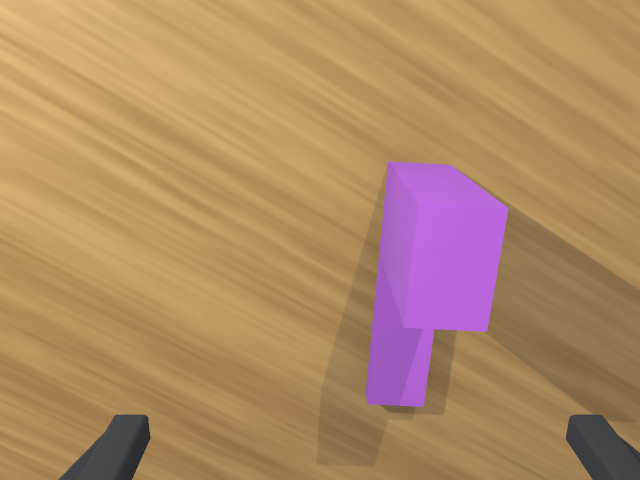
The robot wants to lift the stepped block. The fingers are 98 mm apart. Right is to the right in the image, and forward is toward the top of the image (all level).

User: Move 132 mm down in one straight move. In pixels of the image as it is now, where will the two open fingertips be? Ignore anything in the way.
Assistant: (233, 245) and (441, 245)

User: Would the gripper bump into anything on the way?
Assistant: Yes.
